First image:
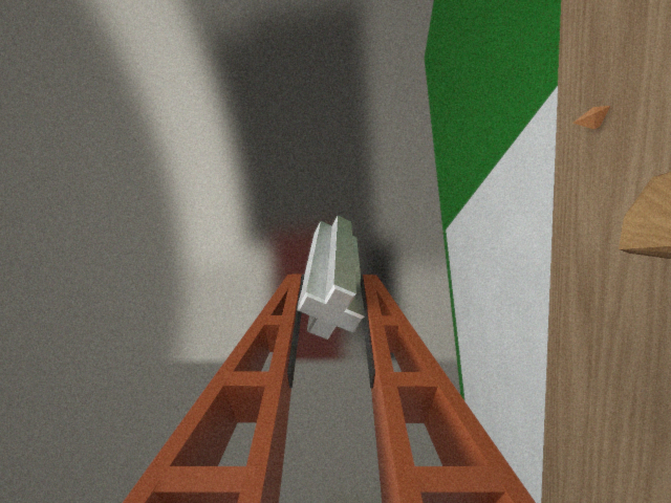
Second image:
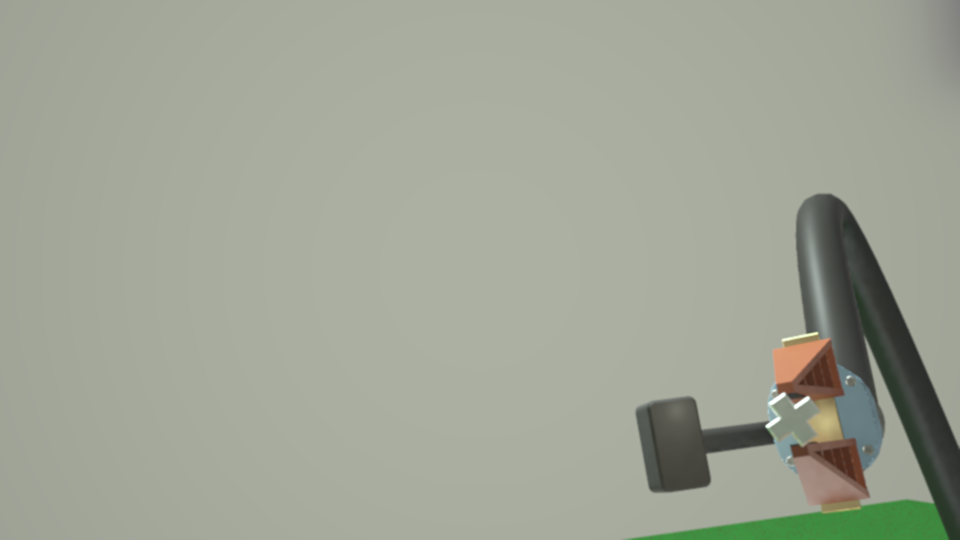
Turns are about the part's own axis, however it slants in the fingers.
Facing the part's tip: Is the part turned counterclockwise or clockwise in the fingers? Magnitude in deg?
25° counterclockwise
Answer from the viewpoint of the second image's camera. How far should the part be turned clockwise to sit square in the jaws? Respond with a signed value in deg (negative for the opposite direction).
25
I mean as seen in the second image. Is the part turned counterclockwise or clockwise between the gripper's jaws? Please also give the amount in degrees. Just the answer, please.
25° counterclockwise
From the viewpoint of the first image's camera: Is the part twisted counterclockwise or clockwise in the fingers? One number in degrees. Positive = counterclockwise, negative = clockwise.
-25
